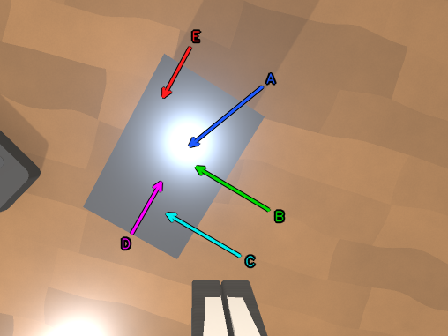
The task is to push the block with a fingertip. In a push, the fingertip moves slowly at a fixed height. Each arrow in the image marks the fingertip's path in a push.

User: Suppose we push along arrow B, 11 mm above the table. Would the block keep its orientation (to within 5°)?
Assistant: Yes.
